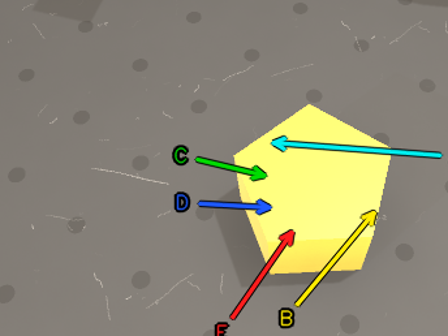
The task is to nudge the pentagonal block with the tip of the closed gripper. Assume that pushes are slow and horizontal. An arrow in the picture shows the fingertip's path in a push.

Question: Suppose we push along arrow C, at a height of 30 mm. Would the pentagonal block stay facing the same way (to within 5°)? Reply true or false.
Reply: true
